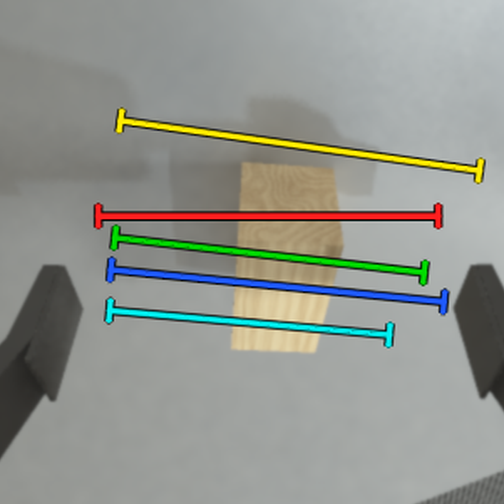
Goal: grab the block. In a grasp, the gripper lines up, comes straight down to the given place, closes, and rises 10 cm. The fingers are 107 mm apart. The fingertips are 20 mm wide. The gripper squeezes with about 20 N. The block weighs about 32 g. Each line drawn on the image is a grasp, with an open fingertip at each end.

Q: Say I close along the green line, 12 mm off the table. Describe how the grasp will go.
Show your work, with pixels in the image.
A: Open fingertips: [115, 237] and [424, 272]
Way in: clear.
The fingers overlap it by 22 mm from their tips.
Width at the pads: 29 mm
Once gripped, the pads press on it head-on.
Weight: about 32 g
Center of mass: [280, 262], 3 mm horizontally from the middle of where it's gripped
The pads can hold that.
Answer: It's held firmly, and lifts cleanly.
